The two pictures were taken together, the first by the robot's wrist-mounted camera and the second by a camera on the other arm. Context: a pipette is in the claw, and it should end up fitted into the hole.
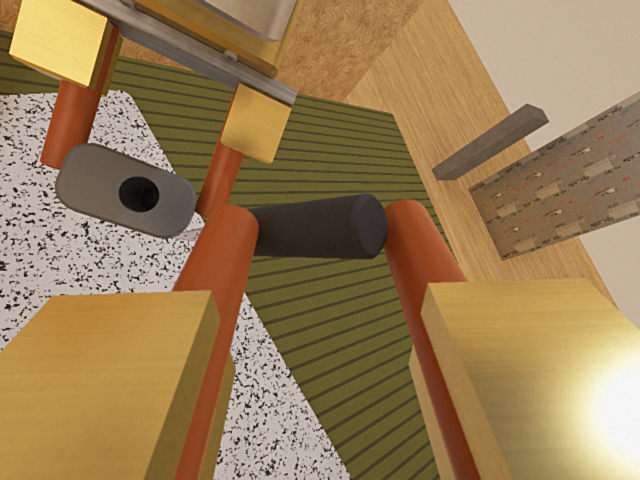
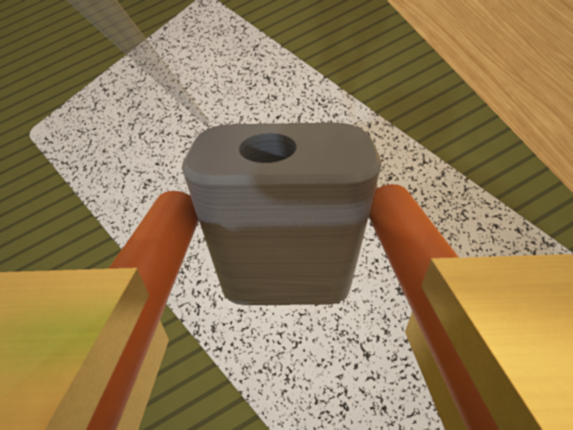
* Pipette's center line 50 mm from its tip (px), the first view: [259, 232]
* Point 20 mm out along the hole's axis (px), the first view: [127, 190]
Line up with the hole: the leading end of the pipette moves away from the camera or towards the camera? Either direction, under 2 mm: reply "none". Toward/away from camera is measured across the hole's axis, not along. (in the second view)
Towards
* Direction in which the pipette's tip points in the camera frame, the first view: [-0.76, 0.02, 0.65]
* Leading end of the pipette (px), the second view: [207, 123]
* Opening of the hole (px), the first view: [139, 194]
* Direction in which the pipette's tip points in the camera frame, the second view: [0.44, 0.46, 0.77]
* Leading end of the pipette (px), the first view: [173, 236]
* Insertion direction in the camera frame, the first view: [-0.35, -0.08, 0.93]
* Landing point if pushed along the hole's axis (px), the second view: [208, 126]
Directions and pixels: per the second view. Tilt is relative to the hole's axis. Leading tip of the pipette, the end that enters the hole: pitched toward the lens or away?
Away
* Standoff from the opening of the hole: 0.9 mm
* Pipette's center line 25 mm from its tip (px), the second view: [115, 24]
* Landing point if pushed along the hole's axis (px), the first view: [174, 236]
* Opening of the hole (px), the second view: [267, 147]
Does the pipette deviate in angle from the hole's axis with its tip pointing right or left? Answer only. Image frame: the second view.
Right
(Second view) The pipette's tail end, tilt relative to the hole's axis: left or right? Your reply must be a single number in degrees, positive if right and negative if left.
-28
